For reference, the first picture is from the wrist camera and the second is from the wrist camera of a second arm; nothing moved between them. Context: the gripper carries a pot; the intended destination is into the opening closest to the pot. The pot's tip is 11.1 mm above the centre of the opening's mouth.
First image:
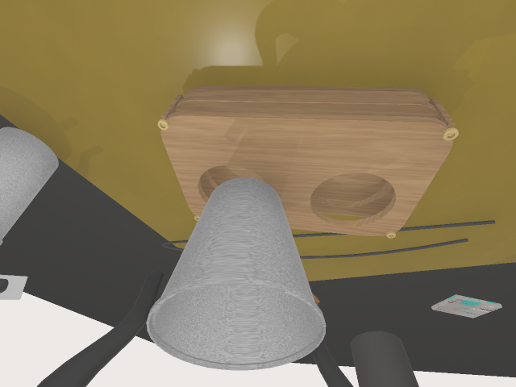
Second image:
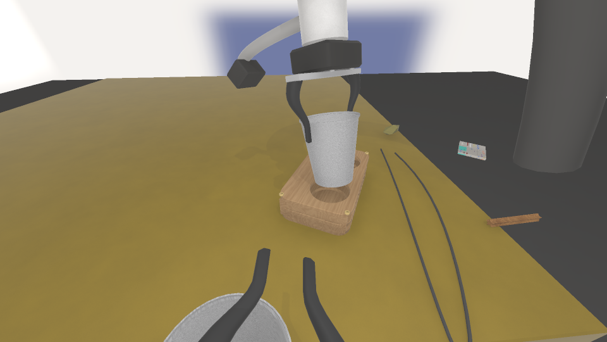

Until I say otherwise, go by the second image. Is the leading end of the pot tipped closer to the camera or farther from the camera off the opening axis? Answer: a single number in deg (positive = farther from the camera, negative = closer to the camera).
-11

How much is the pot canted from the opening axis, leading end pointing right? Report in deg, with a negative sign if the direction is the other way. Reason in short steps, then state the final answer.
Leading end at (333, 178)
50 mm back along its center line: (330, 143)
If it were straight, that would be at (336, 146)
The difference has a component of 6.2 px left
At about 0.81 px/mm, that's 6.2 / 0.81 = 7.7 mm
Its rear end leans asin(7.7 / 50) = 9° that way, so its leading end points right
=> 9

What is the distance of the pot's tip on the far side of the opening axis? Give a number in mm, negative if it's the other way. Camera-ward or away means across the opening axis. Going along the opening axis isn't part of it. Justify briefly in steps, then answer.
The second image: leading end at (333, 178), opening at (329, 189)
The first image: leading end at (245, 208), opening at (234, 194)
Let g be the gap along the axis, d the offset away from the second image's camera, and s the offset to the right in the second image
s ≈ 3.8 mm
In the second image it looks 14.1 mm out along the axis: 0.77 g + 0.64 d - 0.01 s = 14.1
In the first image it looks 7.6 mm out along the axis: 0.76 g - 0.33 d + 0.56 s = 7.6
Solving: g = 11.0 mm, d = 8.8 mm
=> 8.8
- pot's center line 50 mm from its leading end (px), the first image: (241, 269)
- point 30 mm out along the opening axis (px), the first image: (225, 228)
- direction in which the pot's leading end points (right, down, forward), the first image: [0.00, -0.58, 0.81]
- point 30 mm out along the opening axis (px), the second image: (331, 170)
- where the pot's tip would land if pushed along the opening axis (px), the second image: (332, 185)
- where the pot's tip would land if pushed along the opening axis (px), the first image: (247, 196)

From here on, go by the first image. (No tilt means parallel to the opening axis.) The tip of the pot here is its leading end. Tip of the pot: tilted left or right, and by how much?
Left by 6°

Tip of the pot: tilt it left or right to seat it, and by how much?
Right by 6°
